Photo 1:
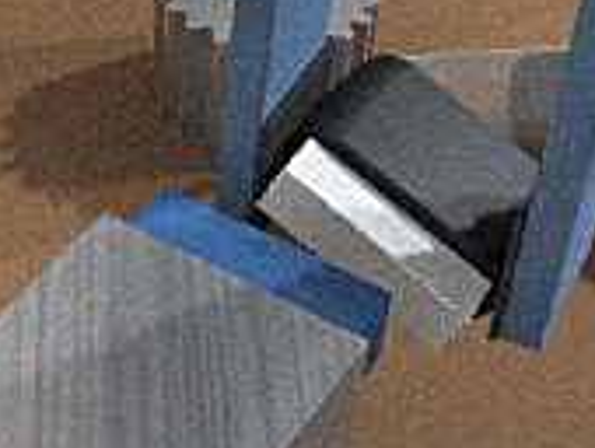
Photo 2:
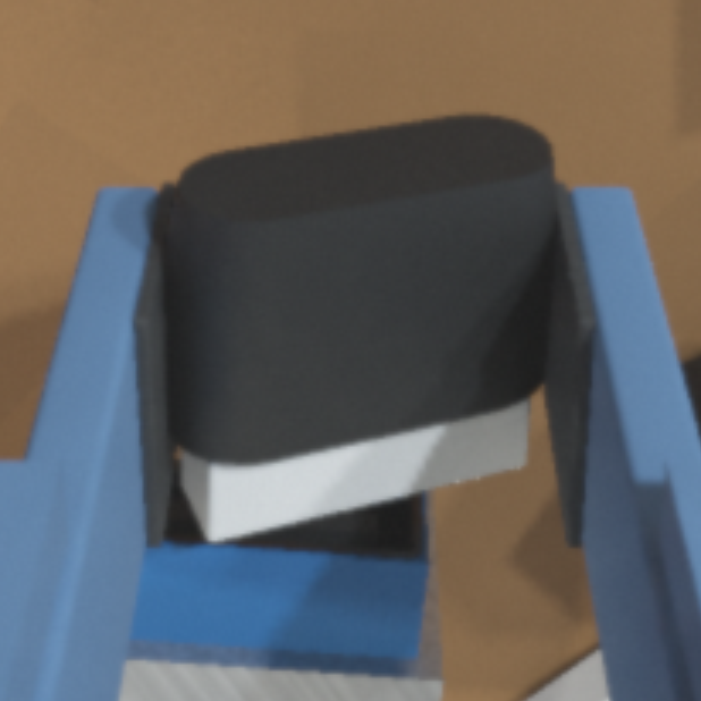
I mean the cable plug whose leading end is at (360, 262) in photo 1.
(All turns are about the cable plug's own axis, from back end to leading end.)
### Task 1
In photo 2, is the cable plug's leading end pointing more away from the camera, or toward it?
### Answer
Away
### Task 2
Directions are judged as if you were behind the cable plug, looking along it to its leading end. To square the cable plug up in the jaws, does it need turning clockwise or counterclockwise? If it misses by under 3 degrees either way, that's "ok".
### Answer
Clockwise
